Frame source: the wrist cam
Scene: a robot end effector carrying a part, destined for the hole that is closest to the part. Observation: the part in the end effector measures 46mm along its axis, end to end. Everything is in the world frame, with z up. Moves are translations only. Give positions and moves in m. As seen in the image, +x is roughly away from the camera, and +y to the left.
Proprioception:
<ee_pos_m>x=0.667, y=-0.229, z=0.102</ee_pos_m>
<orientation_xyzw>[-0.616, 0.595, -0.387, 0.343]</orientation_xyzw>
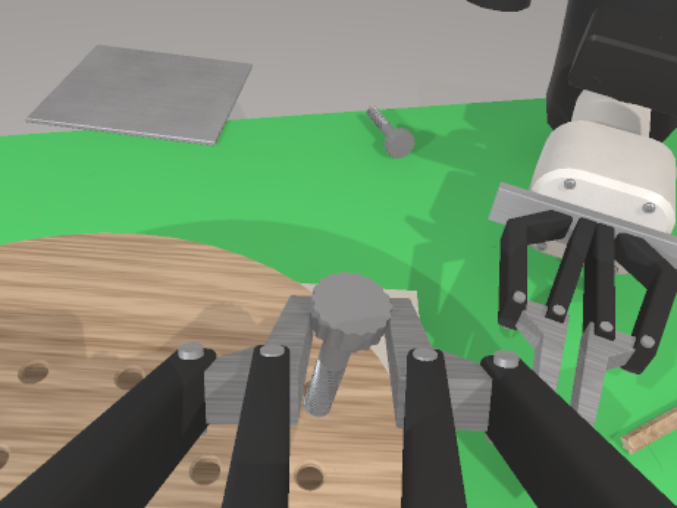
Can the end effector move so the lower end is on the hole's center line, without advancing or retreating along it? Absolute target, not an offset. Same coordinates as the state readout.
x=0.659, y=-0.229, z=0.102
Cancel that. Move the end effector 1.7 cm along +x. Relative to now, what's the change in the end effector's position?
x=0.017, y=0.000, z=0.000
